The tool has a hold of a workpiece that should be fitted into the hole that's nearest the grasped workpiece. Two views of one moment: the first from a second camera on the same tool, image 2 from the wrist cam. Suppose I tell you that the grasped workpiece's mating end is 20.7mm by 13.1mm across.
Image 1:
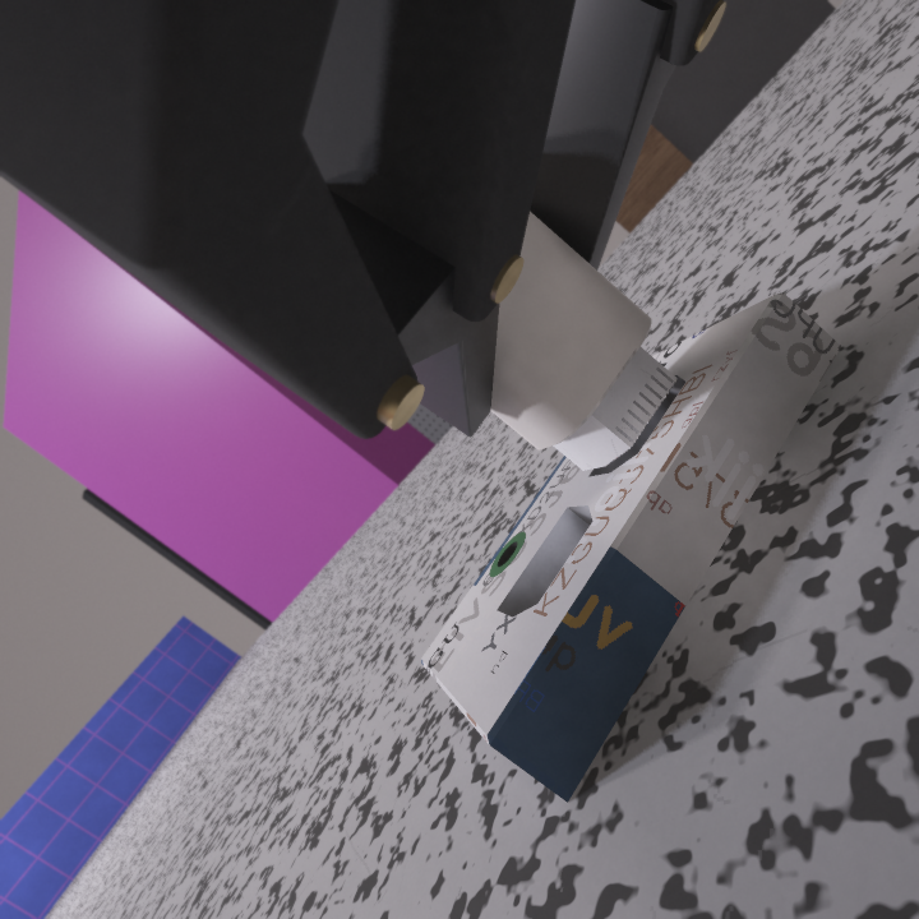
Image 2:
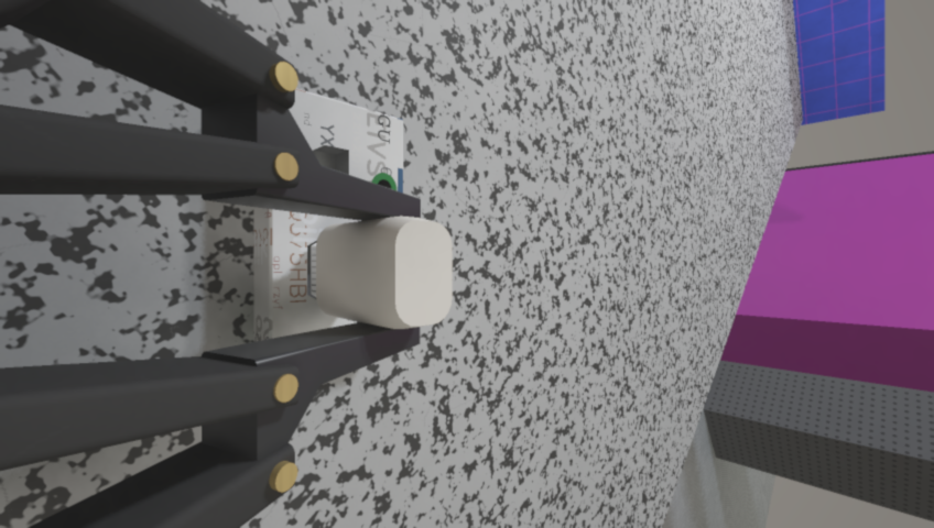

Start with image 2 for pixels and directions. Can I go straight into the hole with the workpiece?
Yes. It's lined up and straight, so slide it straight in.

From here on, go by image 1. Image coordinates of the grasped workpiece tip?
x=634, y=420

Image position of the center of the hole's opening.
x=639, y=424

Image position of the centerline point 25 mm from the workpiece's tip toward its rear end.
x=521, y=324

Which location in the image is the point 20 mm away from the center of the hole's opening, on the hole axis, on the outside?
x=550, y=347

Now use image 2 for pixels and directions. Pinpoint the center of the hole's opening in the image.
x=328, y=269

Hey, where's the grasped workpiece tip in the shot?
x=331, y=269

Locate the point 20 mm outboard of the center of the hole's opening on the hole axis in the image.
x=363, y=271

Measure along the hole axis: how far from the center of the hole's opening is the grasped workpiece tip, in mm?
1.1 mm

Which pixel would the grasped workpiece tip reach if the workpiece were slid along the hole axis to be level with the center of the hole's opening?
x=329, y=269

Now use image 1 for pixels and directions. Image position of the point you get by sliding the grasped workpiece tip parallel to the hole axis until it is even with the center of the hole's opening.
x=639, y=424
